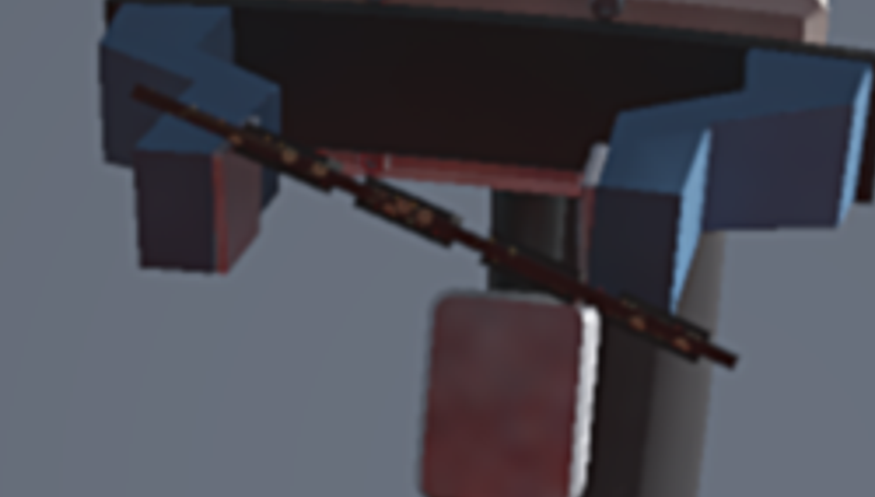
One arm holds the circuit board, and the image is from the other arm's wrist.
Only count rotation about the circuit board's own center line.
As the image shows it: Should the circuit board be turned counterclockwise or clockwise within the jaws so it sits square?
counterclockwise
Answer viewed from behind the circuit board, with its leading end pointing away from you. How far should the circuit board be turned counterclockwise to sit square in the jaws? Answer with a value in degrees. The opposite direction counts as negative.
-19
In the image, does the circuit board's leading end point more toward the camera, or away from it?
toward
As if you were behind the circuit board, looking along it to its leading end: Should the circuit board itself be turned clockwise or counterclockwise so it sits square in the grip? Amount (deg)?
clockwise, 19°
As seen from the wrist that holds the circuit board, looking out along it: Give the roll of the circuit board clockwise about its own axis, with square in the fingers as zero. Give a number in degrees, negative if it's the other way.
-19
